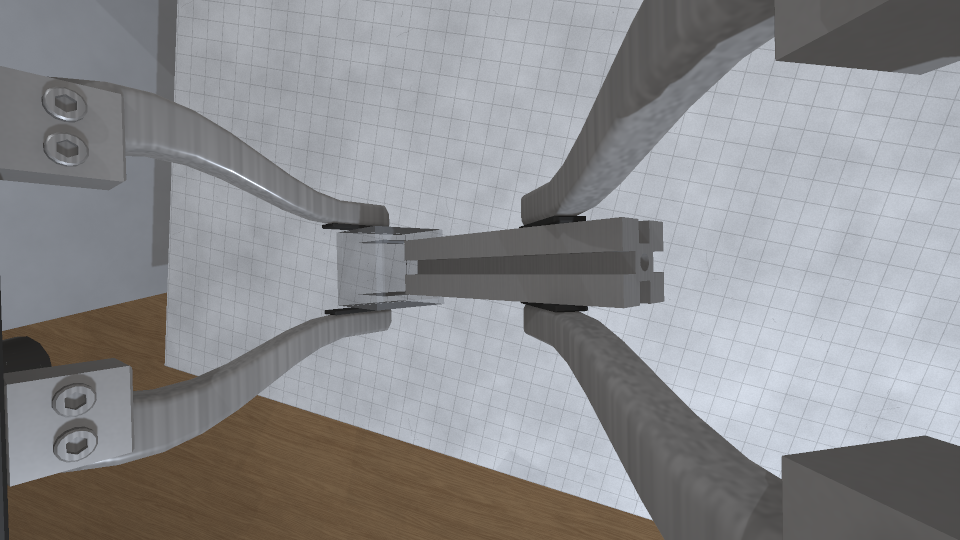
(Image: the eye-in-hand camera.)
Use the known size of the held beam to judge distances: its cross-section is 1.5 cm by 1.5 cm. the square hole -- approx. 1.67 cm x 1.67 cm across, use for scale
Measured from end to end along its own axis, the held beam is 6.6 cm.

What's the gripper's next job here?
It's lined up and straight, so push it straight in.
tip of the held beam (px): (426, 267)
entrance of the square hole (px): (411, 267)
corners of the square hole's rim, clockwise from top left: (386, 239), (433, 240), (434, 293), (388, 296)
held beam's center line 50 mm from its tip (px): (569, 263)
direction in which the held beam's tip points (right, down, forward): [-0.68, 0.01, 0.74]
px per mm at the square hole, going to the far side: 2.8
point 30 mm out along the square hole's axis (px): (477, 265)
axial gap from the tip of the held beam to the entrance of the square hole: 8 mm
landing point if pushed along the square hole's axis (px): (411, 267)
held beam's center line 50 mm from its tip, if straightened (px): (569, 263)
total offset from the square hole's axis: 0 mm
